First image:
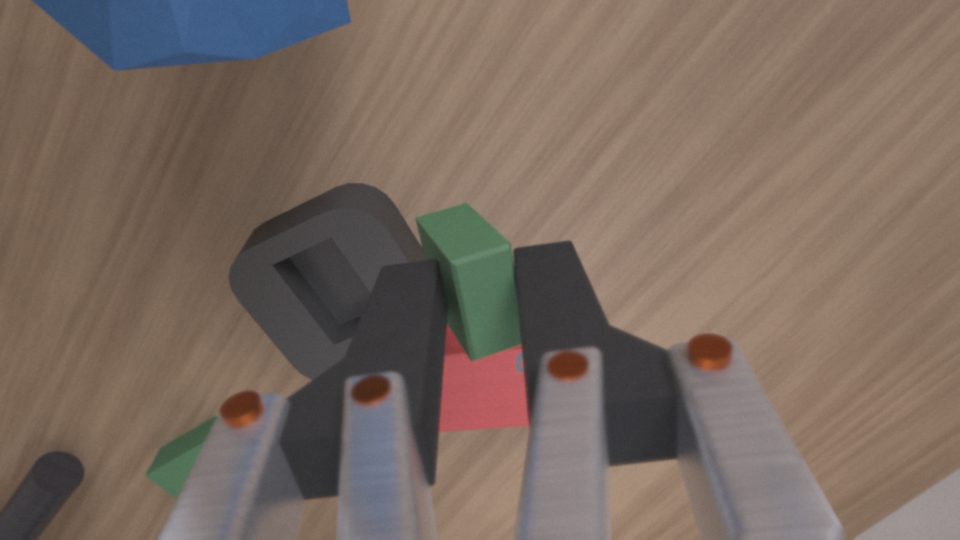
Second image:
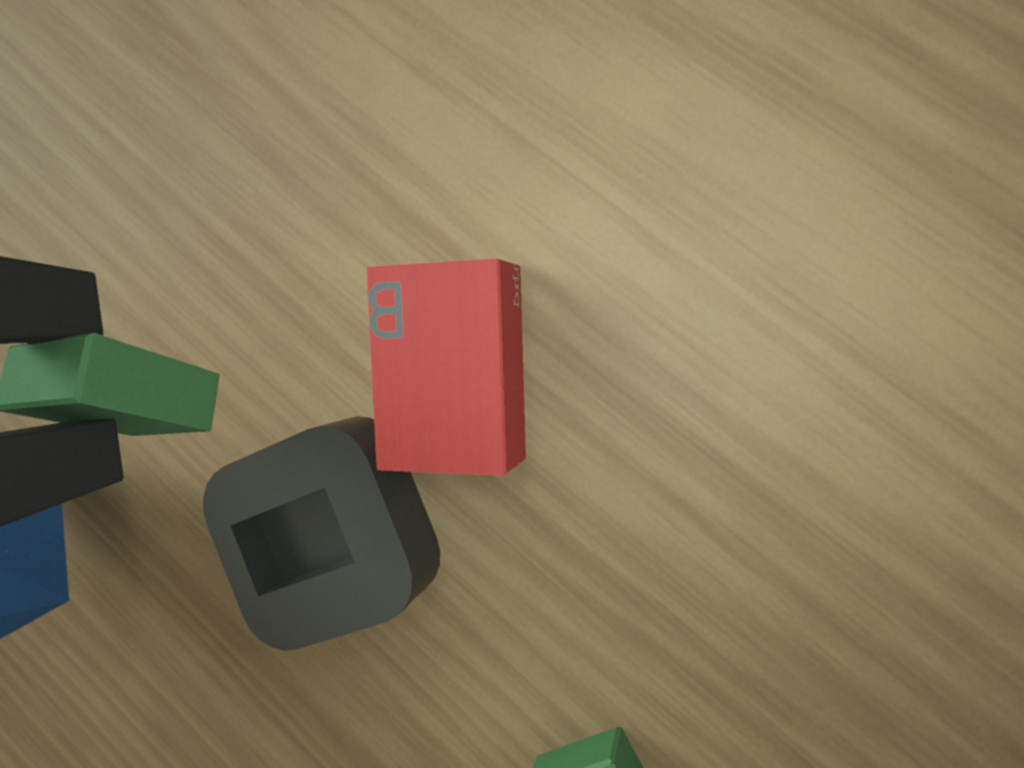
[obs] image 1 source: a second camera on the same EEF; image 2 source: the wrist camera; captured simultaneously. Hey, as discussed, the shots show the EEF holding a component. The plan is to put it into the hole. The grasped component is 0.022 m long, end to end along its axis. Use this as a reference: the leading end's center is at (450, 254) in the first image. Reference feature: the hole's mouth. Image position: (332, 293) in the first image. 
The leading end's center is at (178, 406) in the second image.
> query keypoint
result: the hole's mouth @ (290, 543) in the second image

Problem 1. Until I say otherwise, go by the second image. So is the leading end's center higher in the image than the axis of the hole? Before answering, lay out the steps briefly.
Leading end at (178, 406), hole at (290, 543)
Gap along the axis ≈ 9.9 mm
Pushed straight in, it lands at (222, 399)
Its miss has a component of 158.5 px up in the image
Scale that way ≈ 5.58 px/mm
Offset = 158.5 / 5.58 = 28.4 mm
Answer: Yes
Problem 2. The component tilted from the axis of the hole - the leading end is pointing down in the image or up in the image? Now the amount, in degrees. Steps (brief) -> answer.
Leading end at (178, 406)
20 mm back along its center line: (53, 375)
If it were straight, that would be at (59, 425)
The difference has a component of 51.5 px up in the image
At about 7.35 px/mm, that's 51.5 / 7.35 = 7.0 mm
Its rear end leans asin(7.0 / 20) = 20° that way, so its leading end points down in the image
Answer: 20° down
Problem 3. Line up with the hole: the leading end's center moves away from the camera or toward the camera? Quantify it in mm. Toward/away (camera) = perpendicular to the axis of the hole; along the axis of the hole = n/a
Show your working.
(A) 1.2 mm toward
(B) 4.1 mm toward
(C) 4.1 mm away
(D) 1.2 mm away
The second image: leading end at (178, 406), hole at (290, 543)
The first image: leading end at (450, 254), hole at (332, 293)
Let g be the gap along the axis, d the offset away from the second image's camera, and s the offset downward in the second image
s ≈ -28.4 mm
In the second image it looks 5.8 mm out along the axis: 0.66 g + 0.74 d + 0.13 s = 5.8
In the first image it looks -13.2 mm out along the axis: 0.58 g - 0.58 d + 0.58 s = -13.2
Solving: g = 9.8 mm, d = 4.1 mm
Answer: B
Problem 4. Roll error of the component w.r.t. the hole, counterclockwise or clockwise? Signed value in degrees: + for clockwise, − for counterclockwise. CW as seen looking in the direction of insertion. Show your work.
Across its leading end, its midline runs from (174, 430) to (182, 382)
Matched to the hole, that would run from (180, 429) to (176, 384)
So it's rolled about 18° clockwise
Answer: 18
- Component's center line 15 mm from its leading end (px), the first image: (477, 287)
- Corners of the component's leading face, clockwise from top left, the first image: (418, 218), (463, 205), (479, 287), (437, 300)
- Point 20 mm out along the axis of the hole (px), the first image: (311, 355)
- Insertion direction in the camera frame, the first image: [0.00, -0.52, 0.86]
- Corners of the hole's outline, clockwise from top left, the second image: (230, 525), (324, 487), (354, 563), (258, 596)
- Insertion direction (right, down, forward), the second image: [0.30, -0.10, 0.95]
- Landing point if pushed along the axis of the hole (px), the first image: (452, 228)
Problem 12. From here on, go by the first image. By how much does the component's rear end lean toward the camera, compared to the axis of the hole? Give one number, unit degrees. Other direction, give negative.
13
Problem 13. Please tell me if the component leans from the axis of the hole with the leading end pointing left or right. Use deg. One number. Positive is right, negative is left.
-16
